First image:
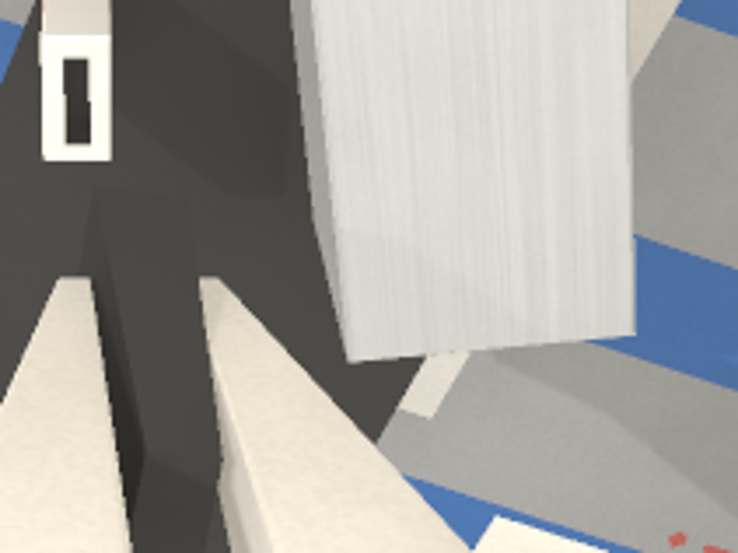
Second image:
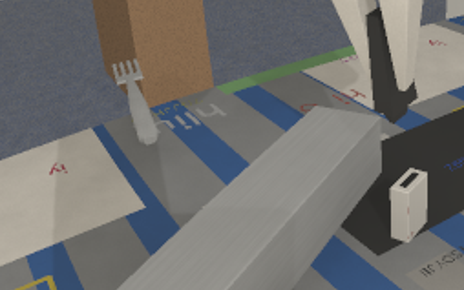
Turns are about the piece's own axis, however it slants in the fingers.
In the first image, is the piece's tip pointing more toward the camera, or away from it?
away
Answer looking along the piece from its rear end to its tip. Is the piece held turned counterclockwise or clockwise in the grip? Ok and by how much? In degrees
clockwise, 10 deg
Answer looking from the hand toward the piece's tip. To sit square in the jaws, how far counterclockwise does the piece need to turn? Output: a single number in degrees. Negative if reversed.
10
